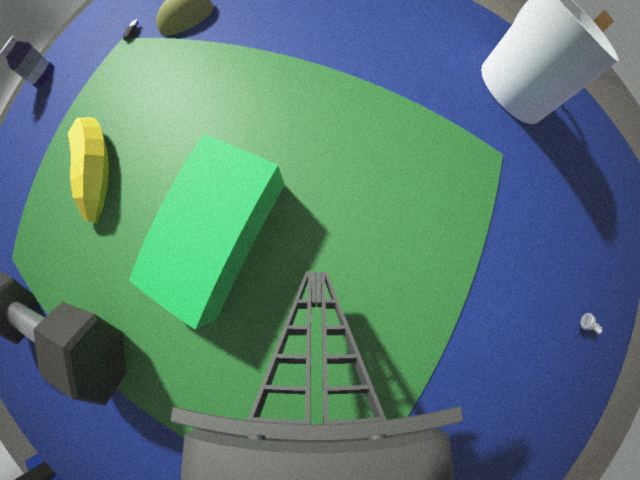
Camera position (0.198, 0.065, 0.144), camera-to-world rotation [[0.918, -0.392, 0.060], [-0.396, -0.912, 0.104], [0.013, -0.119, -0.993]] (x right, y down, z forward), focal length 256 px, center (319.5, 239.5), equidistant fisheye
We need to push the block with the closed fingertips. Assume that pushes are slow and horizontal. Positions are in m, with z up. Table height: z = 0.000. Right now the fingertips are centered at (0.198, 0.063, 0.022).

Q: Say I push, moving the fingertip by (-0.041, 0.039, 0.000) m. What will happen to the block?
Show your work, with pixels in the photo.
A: The push goes from (316, 274) to (211, 233).
In the photo, it goes mostly left.
The center of mass is at (205, 229). Projected to the push's height, it's at (199, 227).
The push's line passes through the center of mass.
Pushing left, through the center of mass, slides it with almost no turn.
Answer: It slides along with almost no turn.
